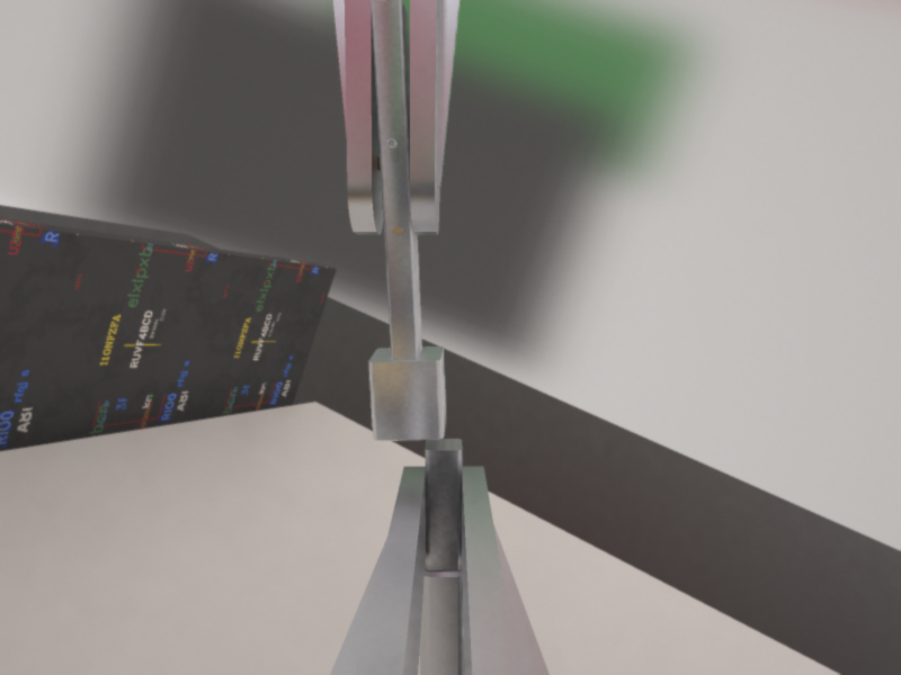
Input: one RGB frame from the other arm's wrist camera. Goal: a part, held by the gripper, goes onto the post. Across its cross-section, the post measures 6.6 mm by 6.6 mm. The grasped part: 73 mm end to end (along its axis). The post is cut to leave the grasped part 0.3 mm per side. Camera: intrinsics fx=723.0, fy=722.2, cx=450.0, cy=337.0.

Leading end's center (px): (411, 429)

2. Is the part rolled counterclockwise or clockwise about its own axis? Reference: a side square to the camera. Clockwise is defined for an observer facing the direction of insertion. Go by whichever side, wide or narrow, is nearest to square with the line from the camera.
Clockwise

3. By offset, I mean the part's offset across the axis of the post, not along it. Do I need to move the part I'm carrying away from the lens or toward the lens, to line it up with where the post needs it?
I need to move it toward the lens.

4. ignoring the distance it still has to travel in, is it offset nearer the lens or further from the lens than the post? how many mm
further from the lens, 2.9 mm
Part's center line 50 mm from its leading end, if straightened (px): (408, 152)

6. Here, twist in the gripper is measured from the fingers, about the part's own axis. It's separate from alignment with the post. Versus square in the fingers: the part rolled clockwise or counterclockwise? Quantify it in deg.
0 degrees
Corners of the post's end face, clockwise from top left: (426, 438), (461, 438), (462, 450), (424, 450)
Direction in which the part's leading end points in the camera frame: [0.04, 0.98, 0.18]
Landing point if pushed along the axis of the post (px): (411, 439)
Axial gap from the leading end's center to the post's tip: 1.9 mm
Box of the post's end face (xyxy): [424, 438, 462, 450]

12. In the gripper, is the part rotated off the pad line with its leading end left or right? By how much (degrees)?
Right, 2 degrees
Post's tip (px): (443, 444)
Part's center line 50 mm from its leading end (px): (397, 152)

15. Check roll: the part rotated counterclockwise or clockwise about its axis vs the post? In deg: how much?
Clockwise, 2 degrees
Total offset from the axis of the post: 6.6 mm
